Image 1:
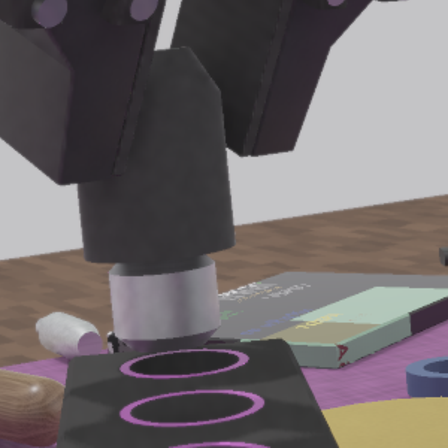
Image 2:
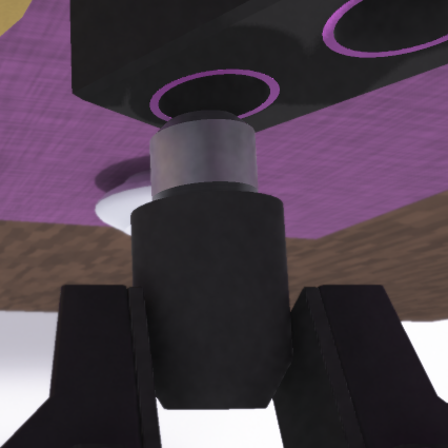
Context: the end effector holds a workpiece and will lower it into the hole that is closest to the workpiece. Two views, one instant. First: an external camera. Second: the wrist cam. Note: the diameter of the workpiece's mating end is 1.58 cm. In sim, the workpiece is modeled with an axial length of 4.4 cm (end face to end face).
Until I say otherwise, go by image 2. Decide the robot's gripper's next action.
Move the workpiece 2.1 mm right and 3.8 mm closer to the camera. Then guide it straight in.
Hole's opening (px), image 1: x=184, y=363
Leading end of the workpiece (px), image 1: x=169, y=345
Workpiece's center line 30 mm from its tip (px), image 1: x=149, y=143
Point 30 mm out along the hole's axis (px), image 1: x=167, y=159
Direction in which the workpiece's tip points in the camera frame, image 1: [0.10, 0.99, 0.01]
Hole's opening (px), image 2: x=213, y=99
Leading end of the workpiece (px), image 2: x=200, y=124
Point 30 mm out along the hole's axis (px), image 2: x=224, y=296
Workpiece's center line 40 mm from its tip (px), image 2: x=213, y=383
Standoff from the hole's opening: 2.1 mm
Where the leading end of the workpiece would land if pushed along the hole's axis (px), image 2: x=200, y=111
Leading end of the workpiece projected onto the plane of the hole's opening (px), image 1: x=170, y=359
